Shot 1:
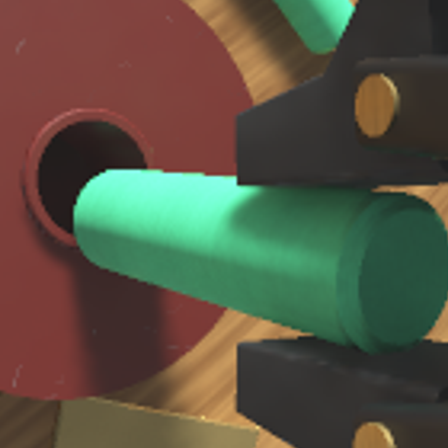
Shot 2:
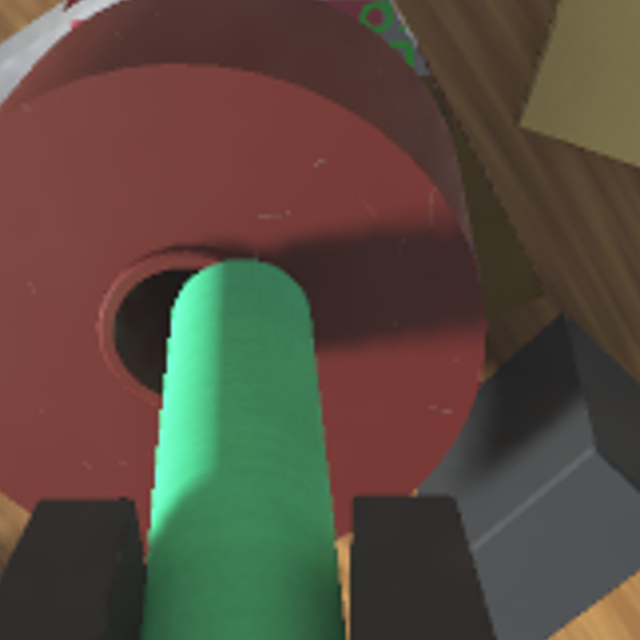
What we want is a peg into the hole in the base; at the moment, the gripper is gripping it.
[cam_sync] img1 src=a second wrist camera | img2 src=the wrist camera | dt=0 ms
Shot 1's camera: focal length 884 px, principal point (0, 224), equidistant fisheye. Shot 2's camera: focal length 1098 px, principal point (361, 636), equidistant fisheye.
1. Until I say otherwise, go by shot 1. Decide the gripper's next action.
Swing the peg's rear end 5° toward the top of the picture and 2° to the near side, pivoting on its tip. Move the peg 6.1 mm toward the top of the picture and 2.8 mm to the near side. Then slide it straight in.
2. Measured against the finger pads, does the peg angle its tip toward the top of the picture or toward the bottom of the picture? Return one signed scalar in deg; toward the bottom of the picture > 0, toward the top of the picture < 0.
-5
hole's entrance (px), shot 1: (94, 179)
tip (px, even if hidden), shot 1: (115, 219)
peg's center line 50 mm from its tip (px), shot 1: (327, 261)
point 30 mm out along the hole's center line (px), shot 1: (186, 168)
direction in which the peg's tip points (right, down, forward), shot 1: [-0.31, -0.09, 0.95]
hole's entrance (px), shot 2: (191, 337)
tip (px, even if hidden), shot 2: (241, 315)
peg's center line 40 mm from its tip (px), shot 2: (242, 544)
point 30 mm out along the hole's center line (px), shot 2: (153, 508)
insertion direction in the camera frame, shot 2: [0.00, -0.73, 0.68]
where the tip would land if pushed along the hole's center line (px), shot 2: (242, 312)
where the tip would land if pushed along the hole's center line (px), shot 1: (114, 219)
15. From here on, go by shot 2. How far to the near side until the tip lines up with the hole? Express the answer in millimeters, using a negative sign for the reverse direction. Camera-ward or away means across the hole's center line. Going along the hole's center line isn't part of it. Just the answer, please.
-4.5
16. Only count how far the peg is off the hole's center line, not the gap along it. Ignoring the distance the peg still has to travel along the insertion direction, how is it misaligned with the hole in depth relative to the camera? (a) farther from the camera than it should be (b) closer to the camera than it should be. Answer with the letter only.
b
